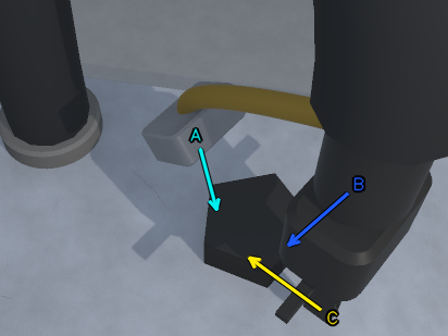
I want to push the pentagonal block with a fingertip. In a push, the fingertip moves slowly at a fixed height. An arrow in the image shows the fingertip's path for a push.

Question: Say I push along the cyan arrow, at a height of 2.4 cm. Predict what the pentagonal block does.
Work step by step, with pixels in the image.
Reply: The push goes from (200, 149) to (216, 209).
In the image, it goes mostly down.
The center of mass is at (253, 227). Projected to the push's height, it's at (254, 222).
The push's line passes left of the center of mass.
Pushing down, left of the center of mass, turns it counterclockwise.
Answer: It slides, and turns counterclockwise by about 25° (seen from above).
